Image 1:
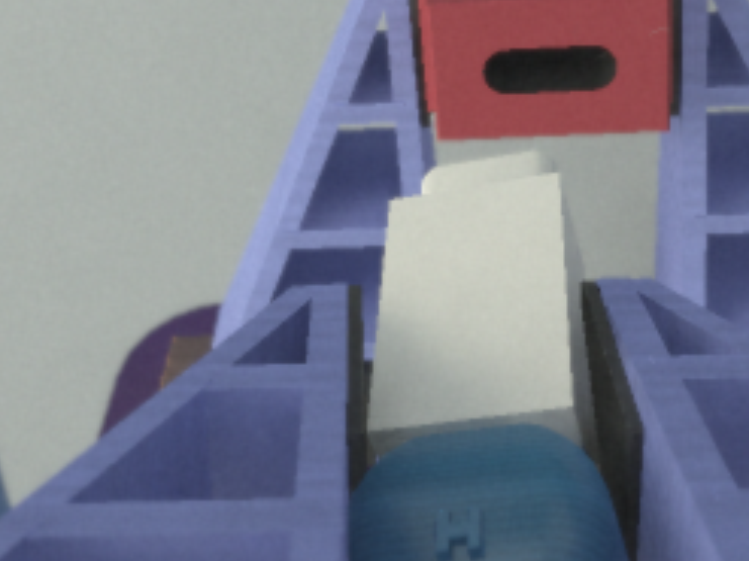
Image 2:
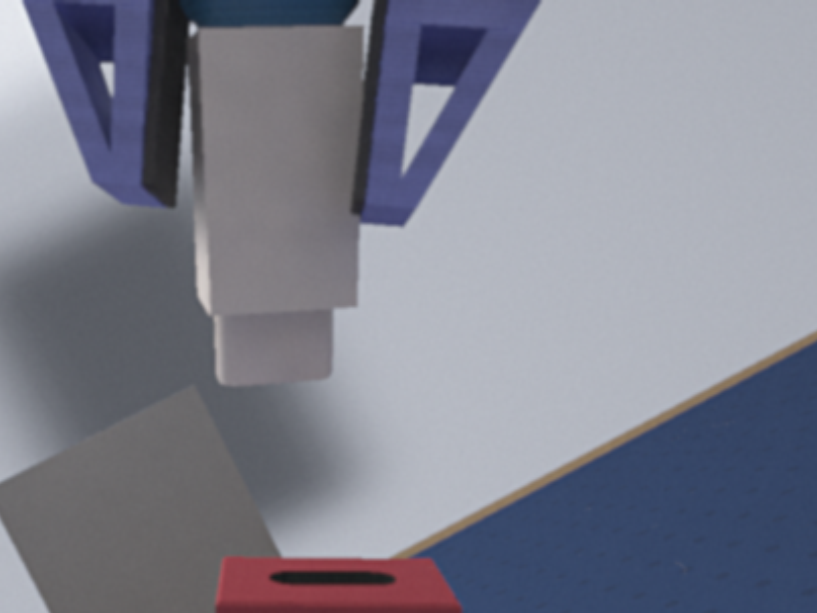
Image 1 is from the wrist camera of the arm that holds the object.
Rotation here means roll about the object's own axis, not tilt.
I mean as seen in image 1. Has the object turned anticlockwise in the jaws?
yes
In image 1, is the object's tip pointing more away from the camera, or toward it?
away
